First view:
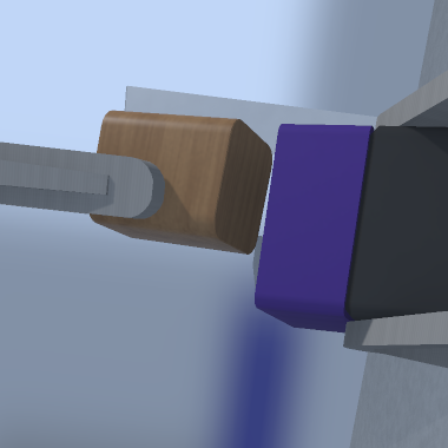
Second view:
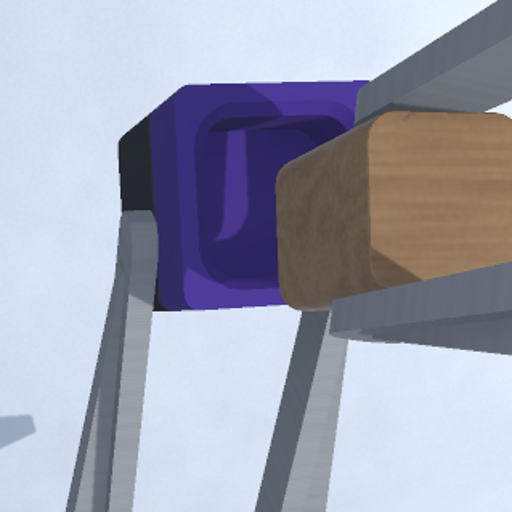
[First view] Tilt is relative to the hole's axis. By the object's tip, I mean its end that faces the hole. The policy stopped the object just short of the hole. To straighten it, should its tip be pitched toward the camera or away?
Its tip should be pitched away from the camera.
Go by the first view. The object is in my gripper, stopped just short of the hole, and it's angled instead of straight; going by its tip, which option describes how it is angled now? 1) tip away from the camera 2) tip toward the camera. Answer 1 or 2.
2
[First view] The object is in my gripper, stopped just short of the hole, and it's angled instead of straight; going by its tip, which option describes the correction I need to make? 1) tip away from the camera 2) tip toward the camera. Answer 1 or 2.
1
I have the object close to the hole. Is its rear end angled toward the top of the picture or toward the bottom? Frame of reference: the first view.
Top
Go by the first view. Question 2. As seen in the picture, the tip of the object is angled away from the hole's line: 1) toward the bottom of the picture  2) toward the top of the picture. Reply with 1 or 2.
1
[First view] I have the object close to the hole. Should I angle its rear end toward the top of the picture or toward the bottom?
Bottom
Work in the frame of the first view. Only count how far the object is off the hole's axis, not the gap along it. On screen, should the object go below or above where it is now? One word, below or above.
below
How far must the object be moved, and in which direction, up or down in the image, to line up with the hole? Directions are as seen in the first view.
6.8 mm down
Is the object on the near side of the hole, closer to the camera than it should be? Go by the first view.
Yes
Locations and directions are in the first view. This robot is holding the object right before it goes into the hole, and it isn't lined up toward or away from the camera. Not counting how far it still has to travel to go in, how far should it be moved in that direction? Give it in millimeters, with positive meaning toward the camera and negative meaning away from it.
-4.5 mm
